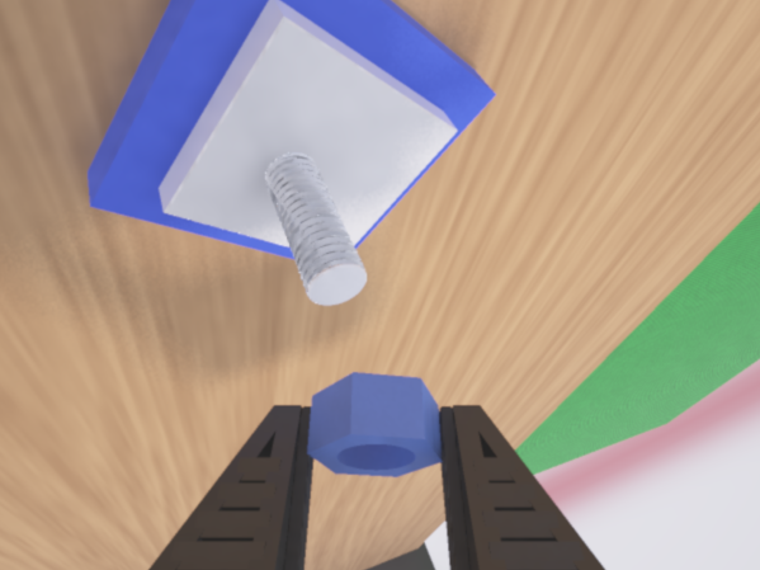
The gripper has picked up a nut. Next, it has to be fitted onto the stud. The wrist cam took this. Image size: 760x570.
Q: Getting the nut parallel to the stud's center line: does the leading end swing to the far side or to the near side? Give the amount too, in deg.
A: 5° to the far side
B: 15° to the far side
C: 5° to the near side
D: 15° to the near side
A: C
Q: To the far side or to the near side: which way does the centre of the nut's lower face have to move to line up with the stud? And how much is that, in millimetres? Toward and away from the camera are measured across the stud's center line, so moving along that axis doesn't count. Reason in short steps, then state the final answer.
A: Leading end at (376, 398), stud at (338, 286)
Gap along the axis ≈ 17.2 mm
Pushed straight on, it lands at (338, 305)
Its miss has a component of 17.6 px to the far side
Scale that way ≈ 3.5 px/mm
Offset = 17.6 / 3.5 = 5.0 mm
Answer: near side, 5.0 mm
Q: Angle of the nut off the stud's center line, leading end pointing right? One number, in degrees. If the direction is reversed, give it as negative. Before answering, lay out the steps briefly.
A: Leading end at (376, 398)
10 mm back along its center line: (376, 469)
If it were straight, that would be at (403, 464)
The difference has a component of 26.5 px left
At about 7.55 px/mm, that's 26.5 / 7.55 = 3.5 mm
Its rear end leans asin(3.5 / 10) = 20° that way, so its leading end points right
Answer: 20
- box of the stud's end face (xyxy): [308, 266, 367, 306]
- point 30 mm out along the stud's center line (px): (416, 472)
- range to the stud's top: 7.9 cm
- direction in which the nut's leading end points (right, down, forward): [0.00, -0.80, 0.60]
